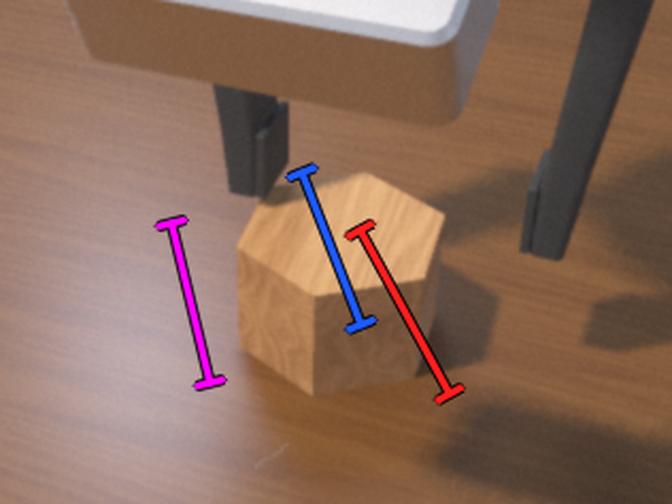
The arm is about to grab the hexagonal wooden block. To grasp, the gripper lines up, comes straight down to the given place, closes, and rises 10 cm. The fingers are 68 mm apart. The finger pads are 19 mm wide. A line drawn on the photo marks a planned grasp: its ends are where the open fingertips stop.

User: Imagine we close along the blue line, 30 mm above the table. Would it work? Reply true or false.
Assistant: true
